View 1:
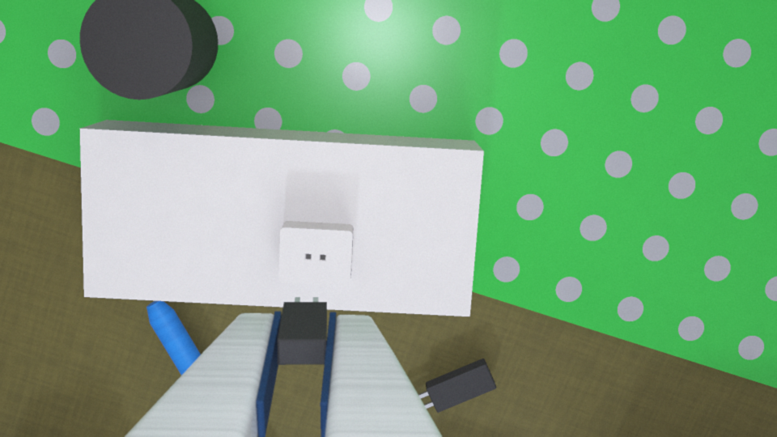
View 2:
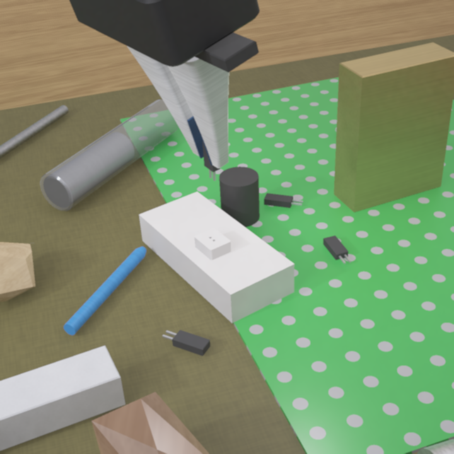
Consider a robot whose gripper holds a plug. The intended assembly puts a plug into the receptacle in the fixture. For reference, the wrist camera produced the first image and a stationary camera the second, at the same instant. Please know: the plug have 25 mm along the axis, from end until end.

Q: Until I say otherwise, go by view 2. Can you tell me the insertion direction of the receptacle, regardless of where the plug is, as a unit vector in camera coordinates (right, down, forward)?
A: [0.05, 0.83, 0.56]

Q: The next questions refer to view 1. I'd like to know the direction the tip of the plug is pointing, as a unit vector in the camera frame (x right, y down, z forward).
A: [-0.06, -0.26, 0.96]

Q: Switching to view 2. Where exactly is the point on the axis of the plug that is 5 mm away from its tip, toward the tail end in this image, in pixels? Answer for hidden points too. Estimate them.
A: (212, 171)

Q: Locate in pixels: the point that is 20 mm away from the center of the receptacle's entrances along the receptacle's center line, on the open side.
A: (210, 208)

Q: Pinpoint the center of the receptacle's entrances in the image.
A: (212, 238)

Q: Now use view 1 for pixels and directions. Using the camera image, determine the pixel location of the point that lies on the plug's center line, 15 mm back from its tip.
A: (304, 328)

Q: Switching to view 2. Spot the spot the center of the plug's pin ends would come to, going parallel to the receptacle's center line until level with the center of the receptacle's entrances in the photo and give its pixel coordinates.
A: (216, 238)

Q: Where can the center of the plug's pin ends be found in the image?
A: (212, 179)

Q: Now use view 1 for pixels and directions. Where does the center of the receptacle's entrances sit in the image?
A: (315, 257)

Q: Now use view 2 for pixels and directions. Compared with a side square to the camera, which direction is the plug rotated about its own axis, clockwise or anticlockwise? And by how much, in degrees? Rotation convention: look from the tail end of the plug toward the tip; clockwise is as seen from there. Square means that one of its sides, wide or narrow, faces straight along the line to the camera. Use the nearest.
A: Can't tell exactly from this view: probably between 16° anticlockwise and 66° anticlockwise. I'd look again from closer, or from another side.

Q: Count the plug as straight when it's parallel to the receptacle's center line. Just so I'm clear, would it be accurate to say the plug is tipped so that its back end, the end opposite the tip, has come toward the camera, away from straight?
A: Yes

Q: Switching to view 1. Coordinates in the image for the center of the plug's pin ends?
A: (306, 299)

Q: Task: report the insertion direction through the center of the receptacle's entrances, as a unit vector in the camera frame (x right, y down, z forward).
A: [-0.01, -0.22, 0.97]

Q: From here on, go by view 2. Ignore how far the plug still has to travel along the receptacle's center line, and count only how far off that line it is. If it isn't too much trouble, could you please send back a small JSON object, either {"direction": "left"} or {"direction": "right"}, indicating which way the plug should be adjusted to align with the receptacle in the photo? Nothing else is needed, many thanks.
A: {"direction": "left"}

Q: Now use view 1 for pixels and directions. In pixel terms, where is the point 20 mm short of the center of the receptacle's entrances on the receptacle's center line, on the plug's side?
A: (308, 281)

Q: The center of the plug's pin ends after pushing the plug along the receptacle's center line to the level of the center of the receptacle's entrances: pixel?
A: (320, 248)
